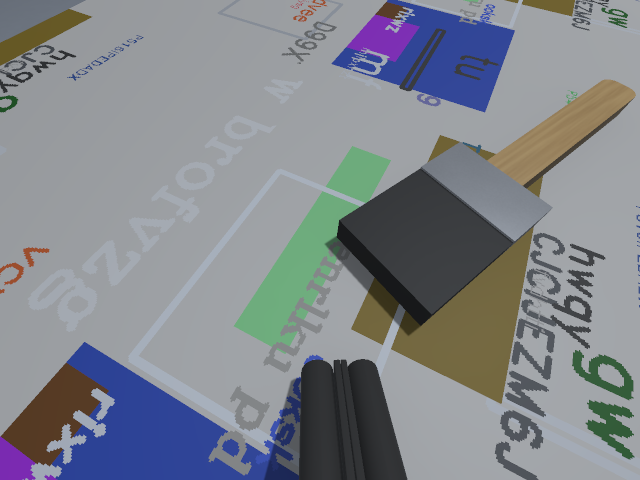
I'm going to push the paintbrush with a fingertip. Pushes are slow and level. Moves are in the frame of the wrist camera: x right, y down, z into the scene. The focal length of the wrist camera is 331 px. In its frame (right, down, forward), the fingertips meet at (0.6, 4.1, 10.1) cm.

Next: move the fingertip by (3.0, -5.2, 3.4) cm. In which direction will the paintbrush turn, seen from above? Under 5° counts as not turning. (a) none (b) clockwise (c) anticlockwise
b

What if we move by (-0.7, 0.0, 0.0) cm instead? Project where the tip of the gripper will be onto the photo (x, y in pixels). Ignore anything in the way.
(316, 376)
